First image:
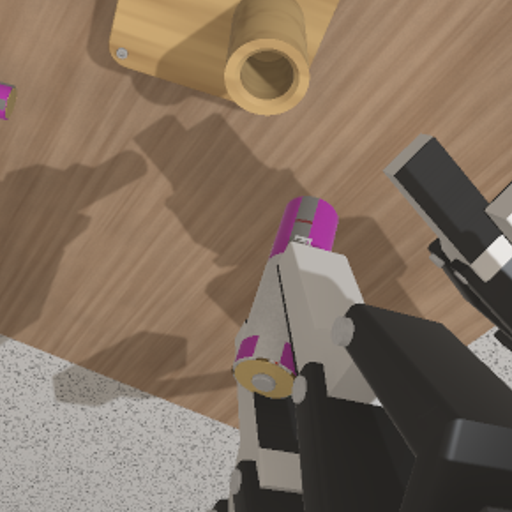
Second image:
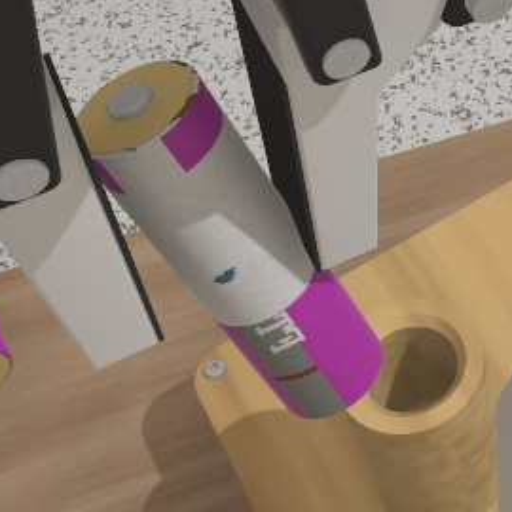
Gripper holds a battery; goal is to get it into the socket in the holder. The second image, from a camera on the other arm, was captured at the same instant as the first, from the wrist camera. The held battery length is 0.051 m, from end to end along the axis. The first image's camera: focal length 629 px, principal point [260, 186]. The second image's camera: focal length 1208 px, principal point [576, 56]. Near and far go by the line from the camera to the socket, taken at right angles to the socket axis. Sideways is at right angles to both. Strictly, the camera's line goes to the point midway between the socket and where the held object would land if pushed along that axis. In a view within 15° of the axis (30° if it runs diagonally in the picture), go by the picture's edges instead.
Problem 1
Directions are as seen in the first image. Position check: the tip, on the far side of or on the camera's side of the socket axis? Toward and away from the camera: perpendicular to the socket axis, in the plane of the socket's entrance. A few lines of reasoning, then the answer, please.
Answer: The first image: tip at [311, 215], socket at [266, 78]
The second image: tip at [331, 371], socket at [409, 363]
Let g be the gap along the axis, d the offset away from the first image's camera, and s the offset to the right in the first image
s ≈ 11.3 mm
In the first image it looks 35.2 mm out along the axis: 0.46 g + 0.89 d - 0.06 s = 35.2
In the second image it looks 2.4 mm out along the axis: 0.52 g - 0.5 d - 0.69 s = 2.4
Solving: g = 39.0 mm, d = 20.2 mm
So: far side
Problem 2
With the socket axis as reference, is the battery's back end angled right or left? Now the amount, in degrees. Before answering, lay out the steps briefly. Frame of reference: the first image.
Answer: Tip at [311, 215]
50 mm back along its center line: [264, 379]
If it were straight, that would be at [322, 376]
The difference has a component of 58.2 px left
At about 4.95 px/mm, that's 58.2 / 4.95 = 11.8 mm
Its back end leans asin(11.8 / 50) = 14° that way, so its tip points right
So: 14 degrees left
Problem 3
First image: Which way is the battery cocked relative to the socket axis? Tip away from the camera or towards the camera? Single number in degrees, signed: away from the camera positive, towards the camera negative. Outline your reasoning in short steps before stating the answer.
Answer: If it were straight, the battery would be seen about 40° from end-on
It's seen about 44° from end-on
Its back end leans 44 - 40 = 4° away from the camera, so its tip points towards the camera
So: -4
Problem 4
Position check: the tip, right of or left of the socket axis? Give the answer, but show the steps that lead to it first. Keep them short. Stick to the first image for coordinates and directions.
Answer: Tip at [311, 215], socket at [266, 78]
Gap along the axis ≈ 39.3 mm
Pushed straight in, it lands at [305, 135]
Its miss has a component of 37.5 px right
Scale that way ≈ 3.3 px/mm
Offset = 37.5 / 3.3 = 11.4 mm
So: right
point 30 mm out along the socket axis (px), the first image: [265, 133]
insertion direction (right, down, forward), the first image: [0.02, -0.60, 0.80]
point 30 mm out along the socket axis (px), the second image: [377, 262]
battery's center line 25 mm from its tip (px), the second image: [243, 253]
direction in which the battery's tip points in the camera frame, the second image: [0.28, 0.72, 0.64]
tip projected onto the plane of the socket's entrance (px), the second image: [384, 498]
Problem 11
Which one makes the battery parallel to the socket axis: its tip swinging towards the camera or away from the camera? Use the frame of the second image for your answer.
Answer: away
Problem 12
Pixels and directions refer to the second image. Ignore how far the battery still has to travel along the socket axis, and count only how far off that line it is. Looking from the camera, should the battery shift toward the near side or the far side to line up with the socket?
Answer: Far side
